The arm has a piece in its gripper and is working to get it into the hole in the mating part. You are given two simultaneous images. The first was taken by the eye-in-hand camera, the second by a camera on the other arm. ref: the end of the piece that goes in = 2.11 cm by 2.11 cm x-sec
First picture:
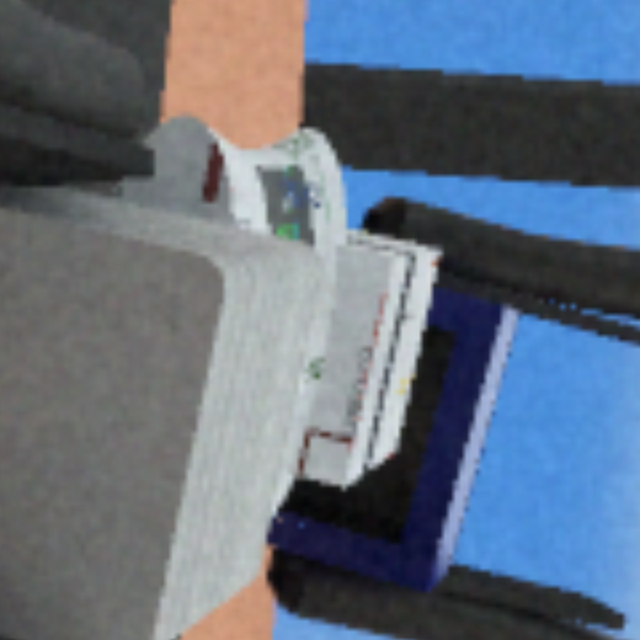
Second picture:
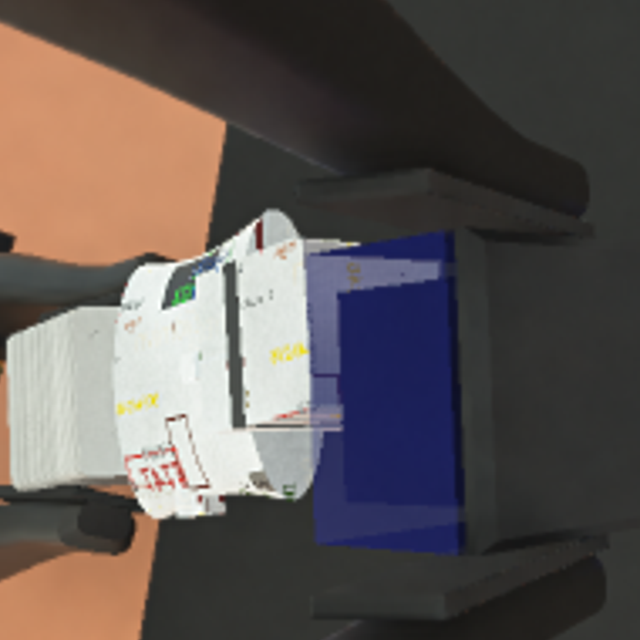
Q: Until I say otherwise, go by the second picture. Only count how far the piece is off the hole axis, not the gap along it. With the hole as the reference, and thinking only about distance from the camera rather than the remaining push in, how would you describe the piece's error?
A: Further from the camera than the target

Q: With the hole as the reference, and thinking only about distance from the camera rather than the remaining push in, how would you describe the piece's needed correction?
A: Closer to the camera

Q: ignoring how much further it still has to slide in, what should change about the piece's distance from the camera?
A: make it closer

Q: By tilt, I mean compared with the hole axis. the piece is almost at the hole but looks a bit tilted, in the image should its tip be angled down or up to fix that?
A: its tip should be angled down.

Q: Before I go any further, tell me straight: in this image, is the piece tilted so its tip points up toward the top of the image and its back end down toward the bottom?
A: Yes

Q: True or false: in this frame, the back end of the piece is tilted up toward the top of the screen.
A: False

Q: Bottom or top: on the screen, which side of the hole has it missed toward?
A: top

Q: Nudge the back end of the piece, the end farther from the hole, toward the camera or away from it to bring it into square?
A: Toward the camera
